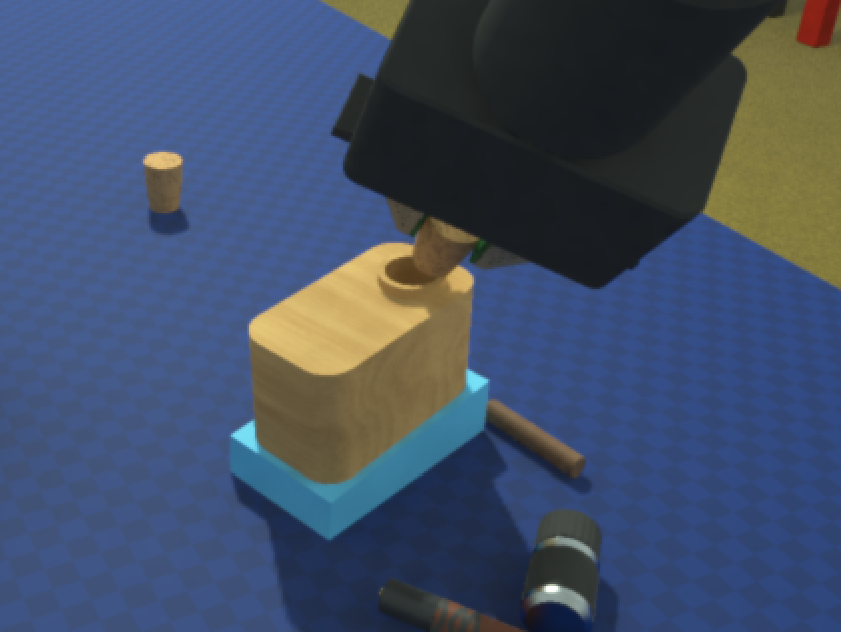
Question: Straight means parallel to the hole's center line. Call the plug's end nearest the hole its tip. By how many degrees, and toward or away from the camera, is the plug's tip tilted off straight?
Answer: 26 degrees, away from the camera.

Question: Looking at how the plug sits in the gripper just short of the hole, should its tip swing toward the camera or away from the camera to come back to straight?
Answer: Its tip should swing 26° toward the camera.

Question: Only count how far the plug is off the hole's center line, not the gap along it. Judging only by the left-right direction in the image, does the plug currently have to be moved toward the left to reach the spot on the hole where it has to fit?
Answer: Yes

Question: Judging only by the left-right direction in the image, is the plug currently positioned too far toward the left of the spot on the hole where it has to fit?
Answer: No

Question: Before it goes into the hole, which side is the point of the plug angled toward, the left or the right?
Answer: It's angled toward the left.
